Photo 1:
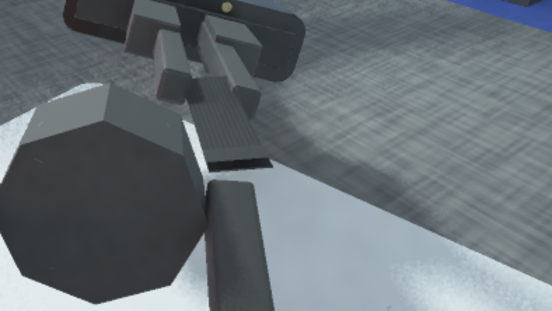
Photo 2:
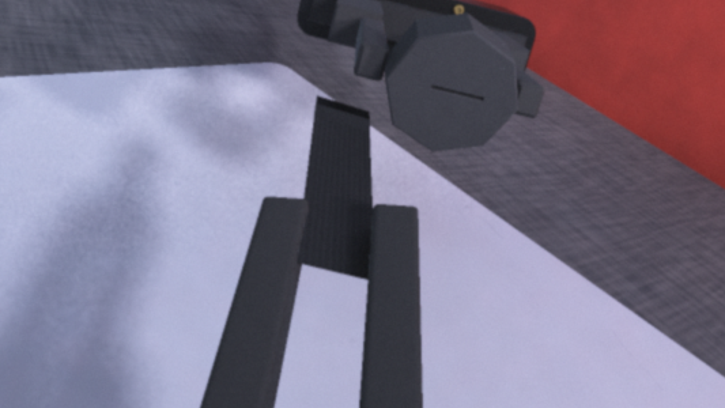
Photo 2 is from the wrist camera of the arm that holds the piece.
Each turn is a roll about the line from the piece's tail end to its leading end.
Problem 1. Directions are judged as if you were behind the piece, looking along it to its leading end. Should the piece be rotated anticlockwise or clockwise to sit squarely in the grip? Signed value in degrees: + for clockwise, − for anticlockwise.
-18

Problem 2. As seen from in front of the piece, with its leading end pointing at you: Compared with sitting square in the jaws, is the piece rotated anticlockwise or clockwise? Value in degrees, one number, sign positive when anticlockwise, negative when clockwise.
18

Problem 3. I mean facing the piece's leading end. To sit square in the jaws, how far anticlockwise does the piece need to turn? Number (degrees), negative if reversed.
-18

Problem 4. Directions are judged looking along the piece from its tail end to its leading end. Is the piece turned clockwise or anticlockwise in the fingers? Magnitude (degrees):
18° clockwise
